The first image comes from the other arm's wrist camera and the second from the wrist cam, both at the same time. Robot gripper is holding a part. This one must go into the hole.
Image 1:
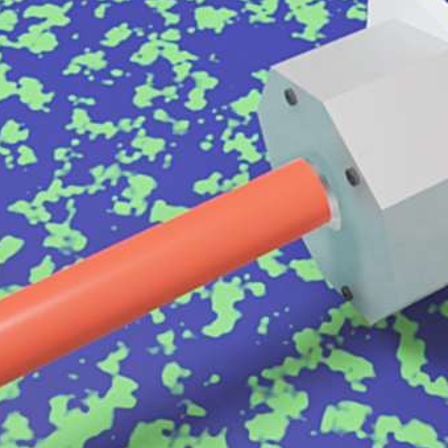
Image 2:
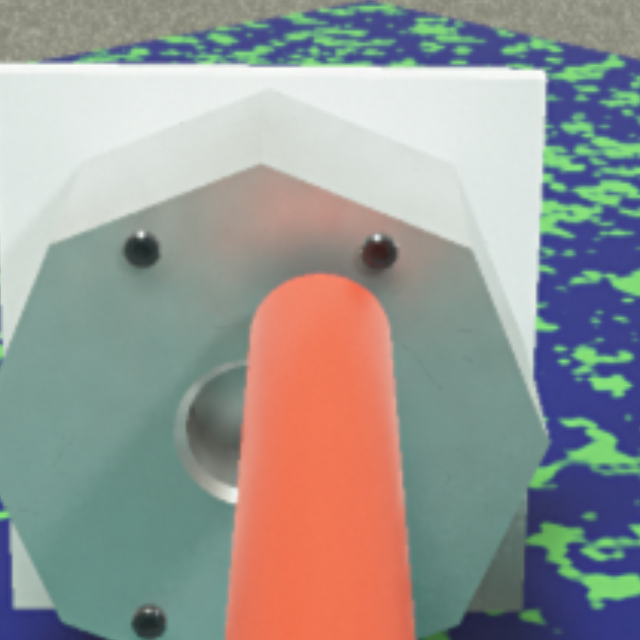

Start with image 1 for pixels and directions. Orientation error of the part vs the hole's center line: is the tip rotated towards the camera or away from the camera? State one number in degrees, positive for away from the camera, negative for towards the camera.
-1

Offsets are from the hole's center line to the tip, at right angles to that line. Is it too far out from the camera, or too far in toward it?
Too far in toward the camera, 18.1 mm.

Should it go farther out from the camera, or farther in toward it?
Farther out from the camera, 18.1 mm.
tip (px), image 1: (313, 191)
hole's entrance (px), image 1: (320, 194)
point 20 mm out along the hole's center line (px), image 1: (255, 225)
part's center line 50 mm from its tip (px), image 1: (125, 282)
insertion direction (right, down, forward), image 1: [0.86, -0.39, 0.32]
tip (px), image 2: (320, 340)
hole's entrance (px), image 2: (254, 433)
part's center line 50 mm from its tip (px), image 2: (320, 530)
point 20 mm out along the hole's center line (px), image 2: (248, 499)
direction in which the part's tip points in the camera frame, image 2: [-0.02, -0.35, 0.94]
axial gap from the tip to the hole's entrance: 7.3 mm
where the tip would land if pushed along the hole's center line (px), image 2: (320, 319)
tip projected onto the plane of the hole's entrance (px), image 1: (338, 179)

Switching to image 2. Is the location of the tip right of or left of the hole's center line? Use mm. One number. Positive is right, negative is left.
7.9

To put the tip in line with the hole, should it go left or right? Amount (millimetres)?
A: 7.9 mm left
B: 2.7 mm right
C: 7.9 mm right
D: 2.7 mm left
A
